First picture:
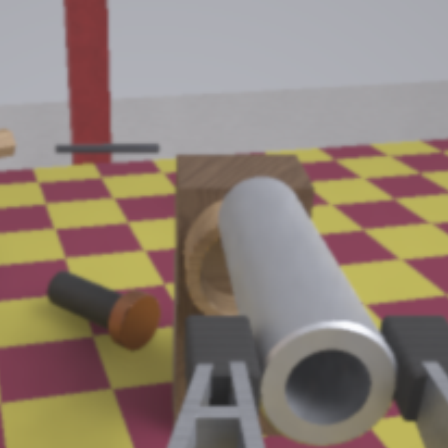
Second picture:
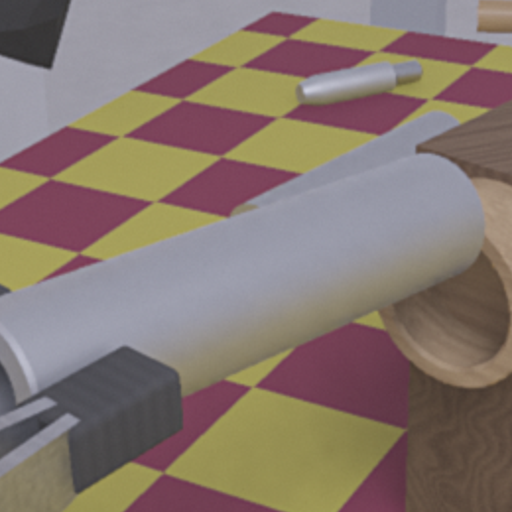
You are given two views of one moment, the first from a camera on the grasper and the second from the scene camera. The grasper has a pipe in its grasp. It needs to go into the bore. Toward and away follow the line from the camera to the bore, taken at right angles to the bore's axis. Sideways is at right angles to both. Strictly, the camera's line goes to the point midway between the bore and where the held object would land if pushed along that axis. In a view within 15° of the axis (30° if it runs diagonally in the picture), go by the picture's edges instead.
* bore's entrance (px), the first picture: (248, 274)
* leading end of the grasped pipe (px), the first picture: (259, 218)
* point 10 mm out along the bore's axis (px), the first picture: (252, 289)
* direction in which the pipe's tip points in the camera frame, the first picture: [0.01, -0.43, 0.90]
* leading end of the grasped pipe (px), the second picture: (432, 215)
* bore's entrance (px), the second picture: (443, 298)
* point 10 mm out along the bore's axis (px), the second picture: (410, 318)
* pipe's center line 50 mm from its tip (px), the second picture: (232, 294)
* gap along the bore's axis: 5.9 mm
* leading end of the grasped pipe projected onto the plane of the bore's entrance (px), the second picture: (452, 205)
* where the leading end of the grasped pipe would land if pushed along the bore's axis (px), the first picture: (257, 210)
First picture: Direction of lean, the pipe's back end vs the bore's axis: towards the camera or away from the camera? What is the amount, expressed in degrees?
towards, 5 degrees
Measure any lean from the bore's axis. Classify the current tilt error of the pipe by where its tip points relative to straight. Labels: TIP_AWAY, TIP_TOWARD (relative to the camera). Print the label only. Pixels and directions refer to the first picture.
TIP_AWAY
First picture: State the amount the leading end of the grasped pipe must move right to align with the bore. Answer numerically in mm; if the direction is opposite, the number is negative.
-7.1
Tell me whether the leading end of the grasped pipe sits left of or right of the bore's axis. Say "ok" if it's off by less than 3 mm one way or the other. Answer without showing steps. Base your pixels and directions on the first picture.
right
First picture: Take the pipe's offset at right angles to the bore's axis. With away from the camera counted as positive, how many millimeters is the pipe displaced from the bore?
-18.0 mm
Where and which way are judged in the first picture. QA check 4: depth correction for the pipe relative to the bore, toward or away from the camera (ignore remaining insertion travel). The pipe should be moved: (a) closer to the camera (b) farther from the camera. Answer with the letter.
b
